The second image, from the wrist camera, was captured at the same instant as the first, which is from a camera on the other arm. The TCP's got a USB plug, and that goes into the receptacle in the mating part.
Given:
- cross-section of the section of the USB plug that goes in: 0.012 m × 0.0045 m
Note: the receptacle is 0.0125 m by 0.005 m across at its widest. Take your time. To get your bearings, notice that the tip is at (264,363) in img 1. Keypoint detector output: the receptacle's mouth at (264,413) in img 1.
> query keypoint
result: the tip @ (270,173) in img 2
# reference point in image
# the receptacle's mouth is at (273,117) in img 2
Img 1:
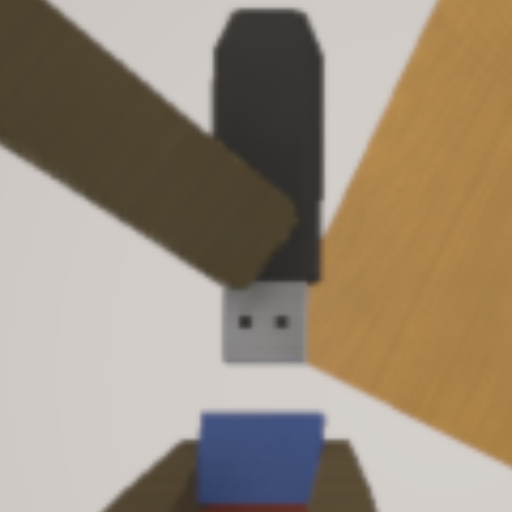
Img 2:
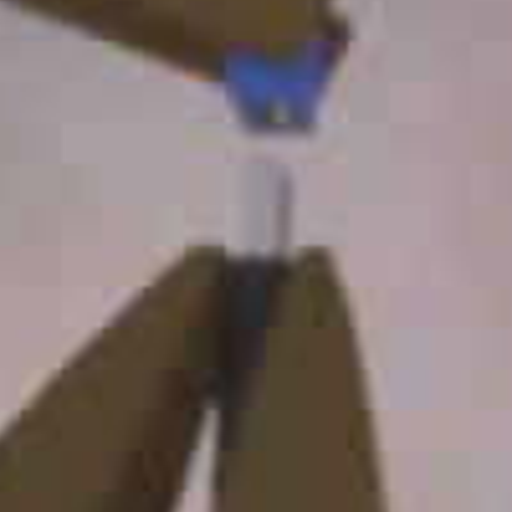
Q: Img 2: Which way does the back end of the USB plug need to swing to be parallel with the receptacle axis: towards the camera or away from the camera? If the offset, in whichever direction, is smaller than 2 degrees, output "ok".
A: ok
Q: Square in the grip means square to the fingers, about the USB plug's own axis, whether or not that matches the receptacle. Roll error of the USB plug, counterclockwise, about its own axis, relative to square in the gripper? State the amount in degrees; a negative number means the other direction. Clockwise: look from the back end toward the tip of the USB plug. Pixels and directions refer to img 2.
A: 0
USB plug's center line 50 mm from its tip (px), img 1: (269,29)
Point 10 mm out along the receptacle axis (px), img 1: (265,344)
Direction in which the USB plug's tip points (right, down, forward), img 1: [0.00, 1.00, -0.09]
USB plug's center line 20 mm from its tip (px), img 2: (261,331)
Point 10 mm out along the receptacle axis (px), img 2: (269,194)
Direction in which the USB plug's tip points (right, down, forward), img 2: [0.02, -0.97, 0.25]
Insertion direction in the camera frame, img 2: [0.02, -0.97, 0.25]
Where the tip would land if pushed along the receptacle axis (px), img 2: (273,117)
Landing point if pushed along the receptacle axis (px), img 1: (264,413)
